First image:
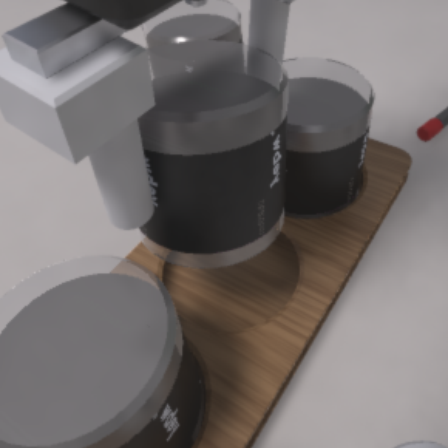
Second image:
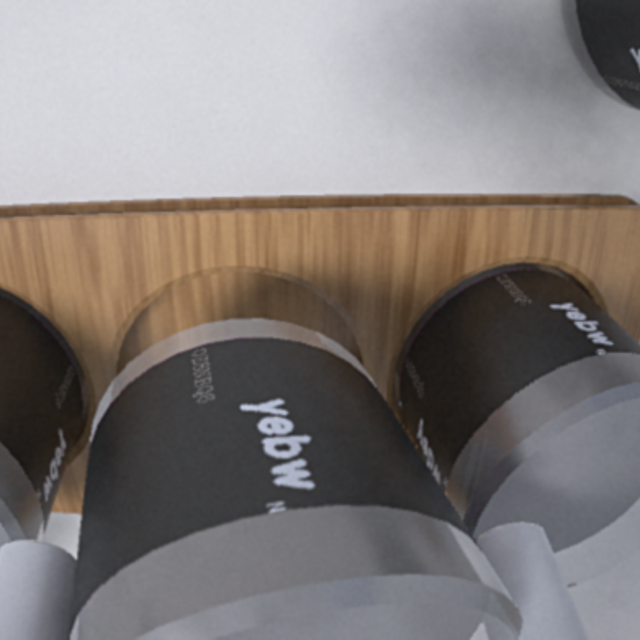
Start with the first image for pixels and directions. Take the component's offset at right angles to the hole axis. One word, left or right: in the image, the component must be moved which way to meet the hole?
right
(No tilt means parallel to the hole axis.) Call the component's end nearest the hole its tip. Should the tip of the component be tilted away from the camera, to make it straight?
Yes
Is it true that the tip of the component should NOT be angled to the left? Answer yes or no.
yes
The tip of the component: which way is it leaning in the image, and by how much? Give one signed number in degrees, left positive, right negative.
3°
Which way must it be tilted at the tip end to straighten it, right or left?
right
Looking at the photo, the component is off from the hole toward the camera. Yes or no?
No
